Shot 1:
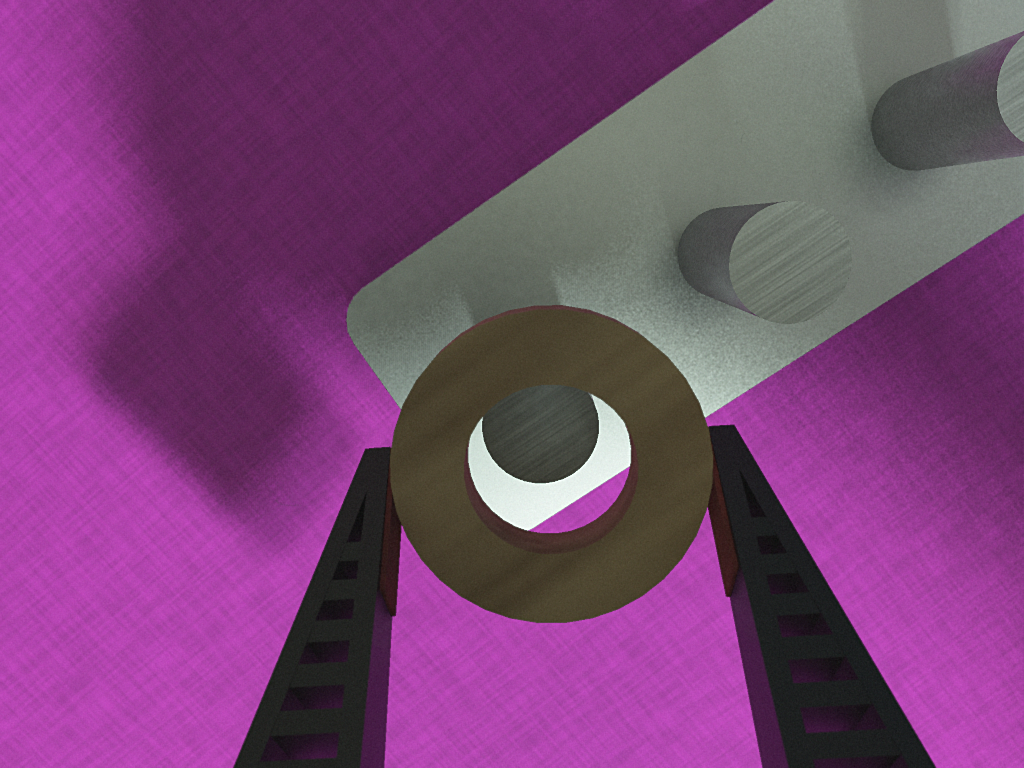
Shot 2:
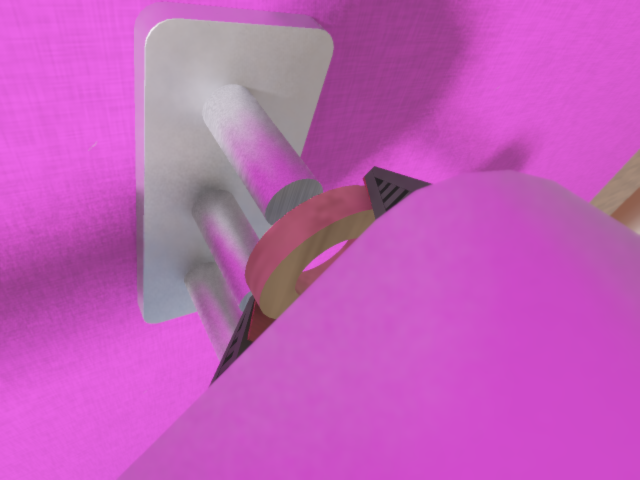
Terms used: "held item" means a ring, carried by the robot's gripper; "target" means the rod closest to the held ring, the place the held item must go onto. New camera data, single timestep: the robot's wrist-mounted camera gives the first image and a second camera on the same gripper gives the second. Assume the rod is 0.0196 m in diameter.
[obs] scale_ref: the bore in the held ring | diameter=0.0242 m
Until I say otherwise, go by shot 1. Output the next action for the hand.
It's lined up and straight, so slide it straight on.
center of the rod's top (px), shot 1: [540, 427]
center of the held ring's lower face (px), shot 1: [549, 455]
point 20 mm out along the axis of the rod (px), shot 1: [541, 458]
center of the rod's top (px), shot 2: [294, 203]
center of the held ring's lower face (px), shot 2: [317, 244]
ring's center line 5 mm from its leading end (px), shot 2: [326, 257]
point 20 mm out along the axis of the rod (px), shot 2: [328, 252]
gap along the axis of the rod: 16.0 mm
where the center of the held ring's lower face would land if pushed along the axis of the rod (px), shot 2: [291, 206]
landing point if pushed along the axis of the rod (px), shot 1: [547, 430]
